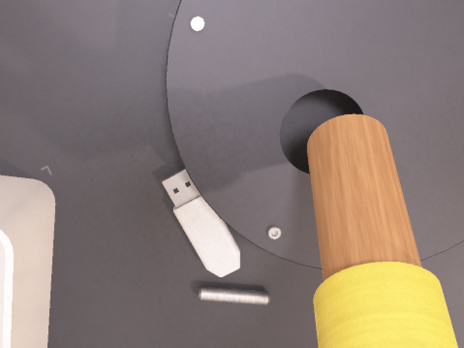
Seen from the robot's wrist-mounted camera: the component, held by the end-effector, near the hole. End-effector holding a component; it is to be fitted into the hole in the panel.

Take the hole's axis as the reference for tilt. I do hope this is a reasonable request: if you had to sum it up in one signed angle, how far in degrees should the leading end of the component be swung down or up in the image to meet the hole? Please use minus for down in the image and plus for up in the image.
-33°

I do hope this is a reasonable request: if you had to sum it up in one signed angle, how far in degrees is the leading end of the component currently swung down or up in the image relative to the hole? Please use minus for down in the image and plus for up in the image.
+33°

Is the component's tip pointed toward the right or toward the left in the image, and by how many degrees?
Toward the right, 2°

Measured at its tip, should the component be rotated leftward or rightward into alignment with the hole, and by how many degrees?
Leftward, 2°
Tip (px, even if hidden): (345, 140)
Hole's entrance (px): (322, 133)
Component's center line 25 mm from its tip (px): (357, 199)
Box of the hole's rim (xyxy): [279, 89, 366, 175]
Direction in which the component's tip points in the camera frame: [0.07, -0.78, 0.63]
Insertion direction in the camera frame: [0.04, -0.30, 0.95]
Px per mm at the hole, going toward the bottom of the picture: 3.0
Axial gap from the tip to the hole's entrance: 13 mm
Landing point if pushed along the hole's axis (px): (335, 133)
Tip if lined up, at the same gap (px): (332, 139)
